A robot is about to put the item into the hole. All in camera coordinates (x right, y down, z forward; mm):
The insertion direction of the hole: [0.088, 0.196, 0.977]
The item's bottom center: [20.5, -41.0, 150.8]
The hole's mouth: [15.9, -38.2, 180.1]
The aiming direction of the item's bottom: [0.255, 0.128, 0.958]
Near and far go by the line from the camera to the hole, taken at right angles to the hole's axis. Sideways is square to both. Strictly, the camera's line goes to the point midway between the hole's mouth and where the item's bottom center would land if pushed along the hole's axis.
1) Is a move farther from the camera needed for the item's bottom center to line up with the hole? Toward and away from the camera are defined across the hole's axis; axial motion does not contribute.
yes

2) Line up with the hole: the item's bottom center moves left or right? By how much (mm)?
7.3 mm left

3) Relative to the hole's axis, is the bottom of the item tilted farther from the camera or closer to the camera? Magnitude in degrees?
4° farther

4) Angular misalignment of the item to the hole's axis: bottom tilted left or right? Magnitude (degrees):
9° right
